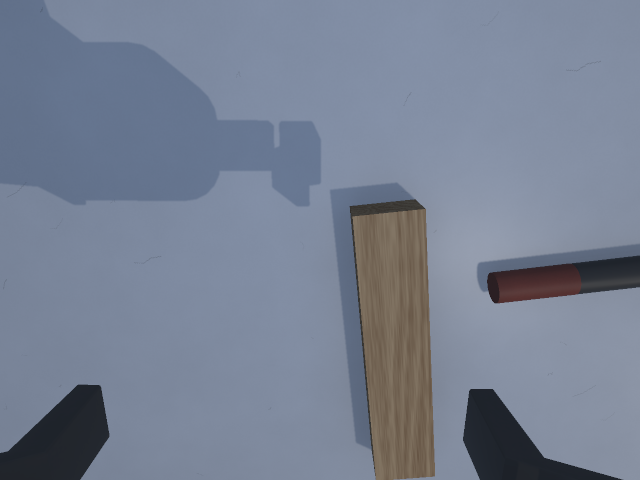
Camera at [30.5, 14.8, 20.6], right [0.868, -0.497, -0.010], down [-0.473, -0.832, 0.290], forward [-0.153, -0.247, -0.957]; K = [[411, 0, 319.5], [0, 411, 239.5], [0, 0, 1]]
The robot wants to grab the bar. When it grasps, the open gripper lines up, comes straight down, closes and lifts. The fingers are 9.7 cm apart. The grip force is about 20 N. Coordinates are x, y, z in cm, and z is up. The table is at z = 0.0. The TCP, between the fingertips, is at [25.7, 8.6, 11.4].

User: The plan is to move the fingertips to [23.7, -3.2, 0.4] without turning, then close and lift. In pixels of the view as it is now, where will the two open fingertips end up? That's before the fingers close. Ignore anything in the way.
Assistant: [293, 443] and [454, 444]

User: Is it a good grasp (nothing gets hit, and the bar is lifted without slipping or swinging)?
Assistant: Yes
